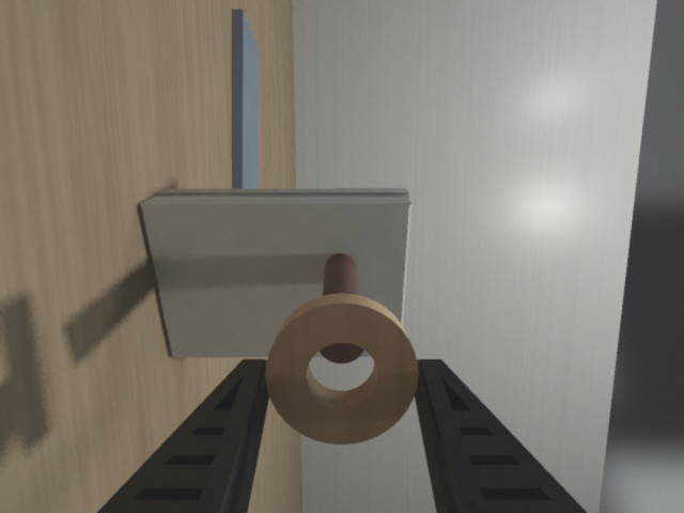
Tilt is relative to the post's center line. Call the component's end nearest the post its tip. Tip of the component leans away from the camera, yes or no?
Yes

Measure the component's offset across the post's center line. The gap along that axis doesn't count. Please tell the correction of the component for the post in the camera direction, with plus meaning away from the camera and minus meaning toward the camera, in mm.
+1 mm

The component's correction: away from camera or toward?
Away from the camera.
